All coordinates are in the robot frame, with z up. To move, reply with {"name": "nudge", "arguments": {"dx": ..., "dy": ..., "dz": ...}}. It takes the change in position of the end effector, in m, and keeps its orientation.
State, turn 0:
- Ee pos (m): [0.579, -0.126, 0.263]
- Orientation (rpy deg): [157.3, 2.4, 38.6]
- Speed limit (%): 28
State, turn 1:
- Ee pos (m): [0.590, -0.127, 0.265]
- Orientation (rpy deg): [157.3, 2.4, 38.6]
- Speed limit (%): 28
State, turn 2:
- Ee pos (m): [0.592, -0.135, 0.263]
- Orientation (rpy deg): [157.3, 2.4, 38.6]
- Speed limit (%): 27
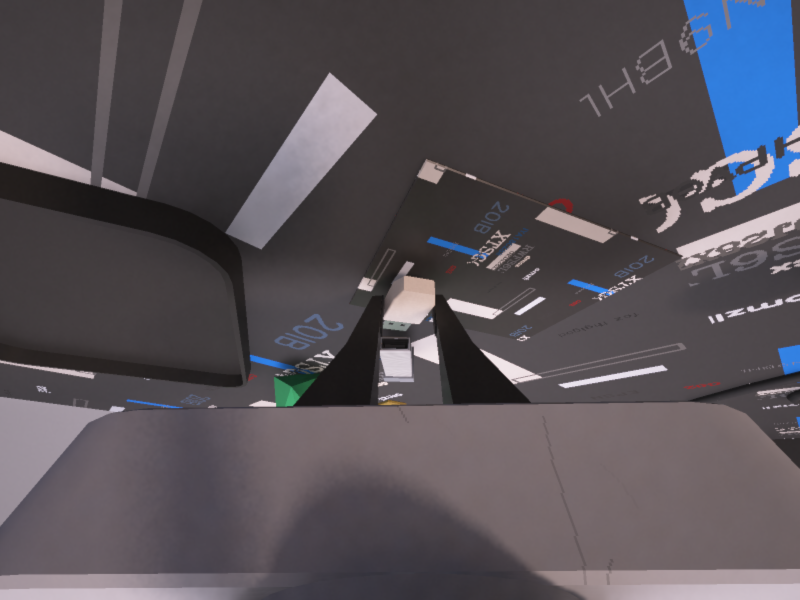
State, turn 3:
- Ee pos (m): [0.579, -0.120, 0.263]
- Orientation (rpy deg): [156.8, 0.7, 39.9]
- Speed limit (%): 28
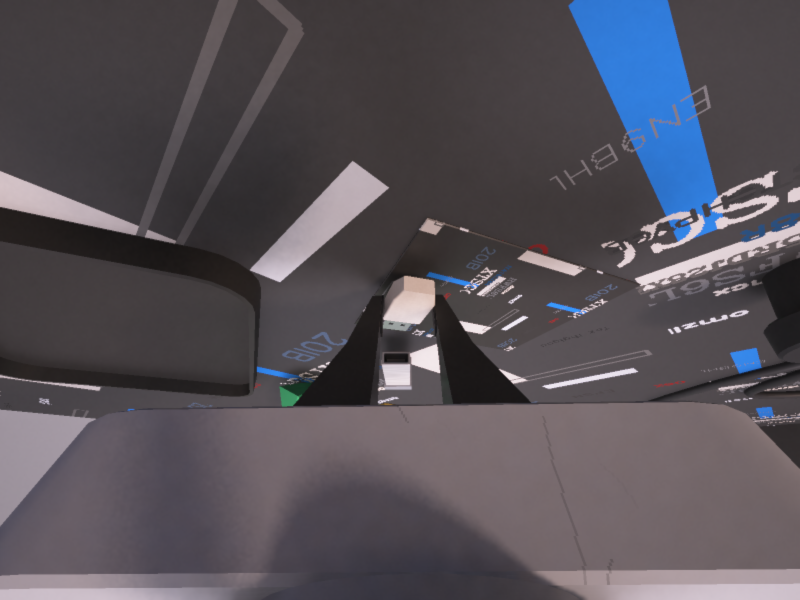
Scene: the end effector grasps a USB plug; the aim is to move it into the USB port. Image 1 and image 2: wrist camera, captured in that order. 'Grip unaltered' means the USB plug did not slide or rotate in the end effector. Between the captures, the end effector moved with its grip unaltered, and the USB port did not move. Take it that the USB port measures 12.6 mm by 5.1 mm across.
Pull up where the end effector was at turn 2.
[0.592, -0.135, 0.263]
